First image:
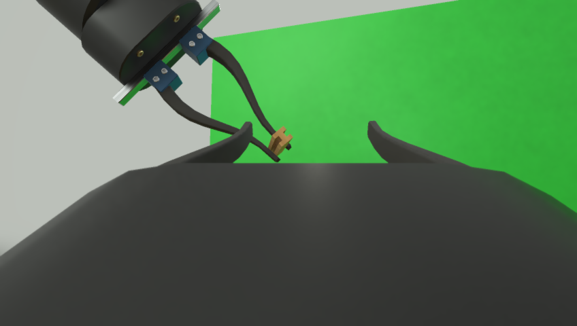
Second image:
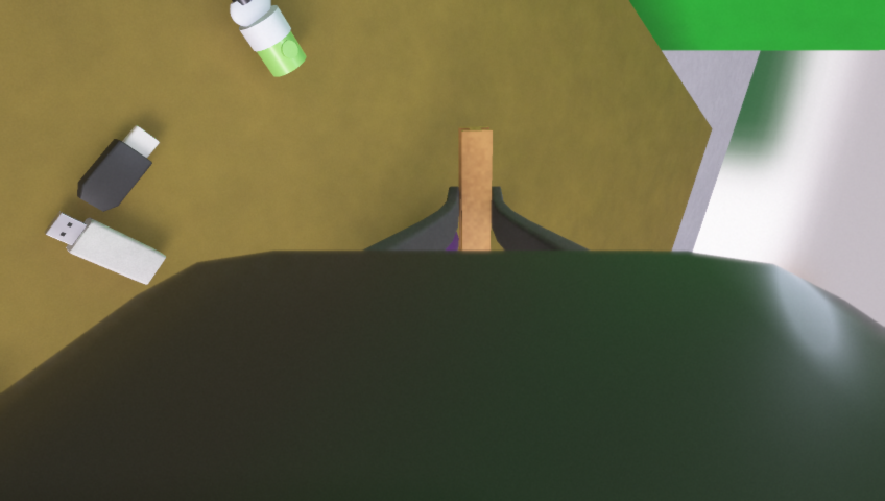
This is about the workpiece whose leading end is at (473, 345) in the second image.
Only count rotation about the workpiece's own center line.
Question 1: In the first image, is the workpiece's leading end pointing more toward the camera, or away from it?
Toward

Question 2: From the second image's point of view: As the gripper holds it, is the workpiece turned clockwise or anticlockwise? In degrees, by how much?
Anticlockwise, 8 degrees

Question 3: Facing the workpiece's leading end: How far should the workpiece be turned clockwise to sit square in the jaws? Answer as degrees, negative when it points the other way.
-8
